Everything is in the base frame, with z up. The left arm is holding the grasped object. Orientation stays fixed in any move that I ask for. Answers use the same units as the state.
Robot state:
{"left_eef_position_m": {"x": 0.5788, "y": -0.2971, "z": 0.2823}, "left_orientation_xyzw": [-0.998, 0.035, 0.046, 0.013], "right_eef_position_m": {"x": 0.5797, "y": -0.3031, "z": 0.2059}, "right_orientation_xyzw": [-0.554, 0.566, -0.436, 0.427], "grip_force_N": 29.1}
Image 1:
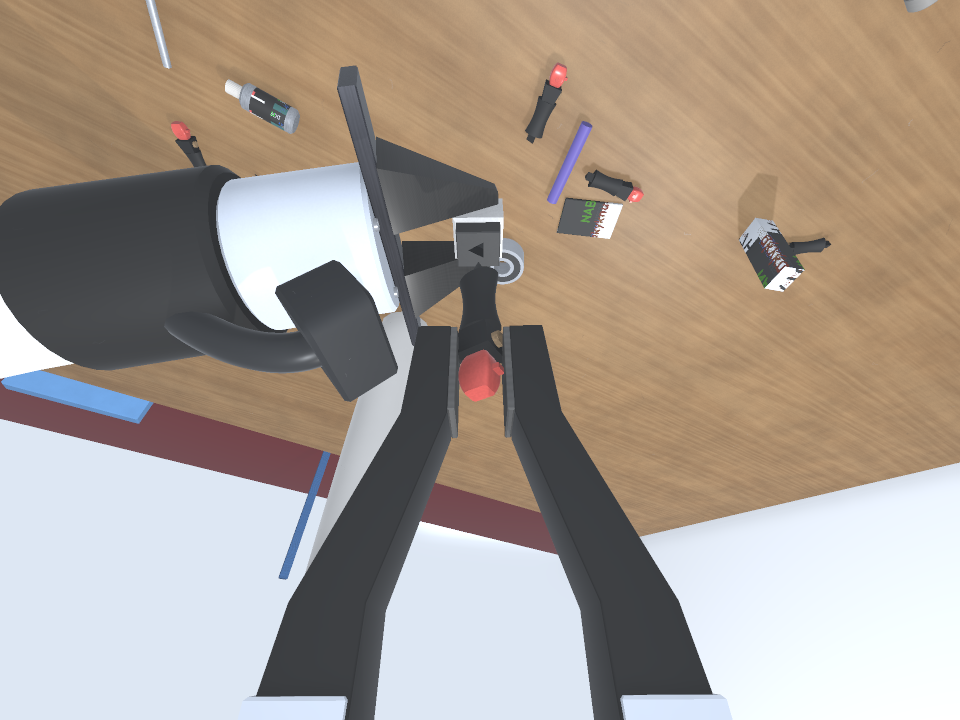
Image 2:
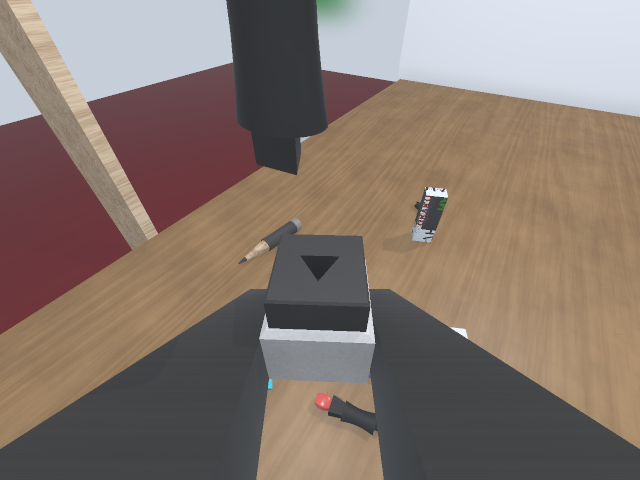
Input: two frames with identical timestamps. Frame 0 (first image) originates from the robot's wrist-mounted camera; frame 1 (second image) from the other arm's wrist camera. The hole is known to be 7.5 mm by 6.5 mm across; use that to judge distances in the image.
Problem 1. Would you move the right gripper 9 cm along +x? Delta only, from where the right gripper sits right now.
{"x": 0.0900, "y": 0.0000, "z": 0.0000}
